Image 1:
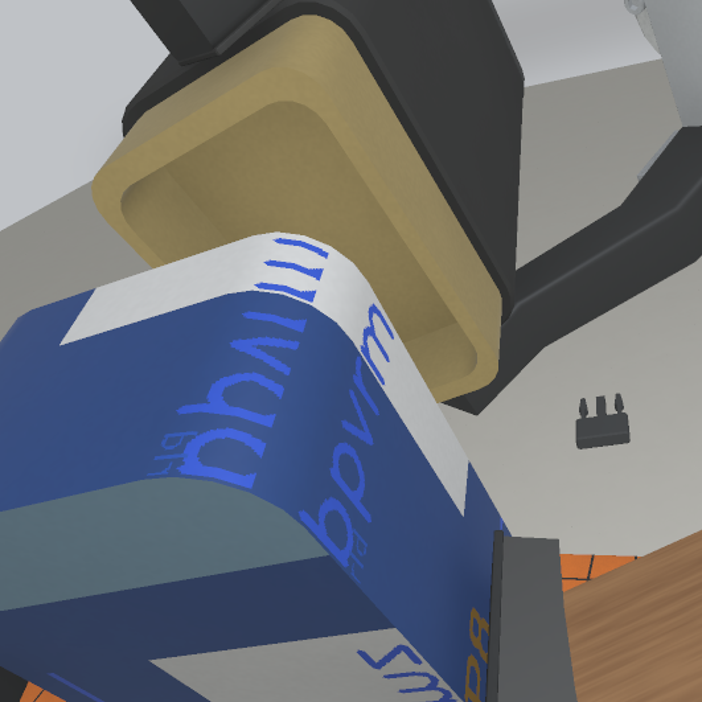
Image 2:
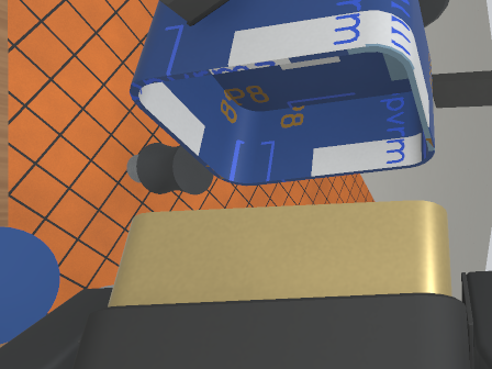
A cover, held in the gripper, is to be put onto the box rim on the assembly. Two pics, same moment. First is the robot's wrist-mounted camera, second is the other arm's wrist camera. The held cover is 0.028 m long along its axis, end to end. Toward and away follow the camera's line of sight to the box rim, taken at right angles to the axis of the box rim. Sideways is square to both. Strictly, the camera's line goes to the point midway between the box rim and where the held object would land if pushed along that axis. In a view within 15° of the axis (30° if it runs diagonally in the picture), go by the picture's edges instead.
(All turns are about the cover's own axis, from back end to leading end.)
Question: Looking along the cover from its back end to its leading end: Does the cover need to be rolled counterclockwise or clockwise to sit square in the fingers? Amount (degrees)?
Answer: clockwise, 21°
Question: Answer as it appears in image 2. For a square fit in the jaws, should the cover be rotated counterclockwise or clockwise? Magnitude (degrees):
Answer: counterclockwise, 21°
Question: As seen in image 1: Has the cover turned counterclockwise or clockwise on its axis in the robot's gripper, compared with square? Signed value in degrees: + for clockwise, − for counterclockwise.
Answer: -21
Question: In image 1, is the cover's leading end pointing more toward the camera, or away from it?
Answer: away
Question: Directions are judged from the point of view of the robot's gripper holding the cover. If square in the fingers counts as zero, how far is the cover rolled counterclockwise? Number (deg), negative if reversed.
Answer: 21
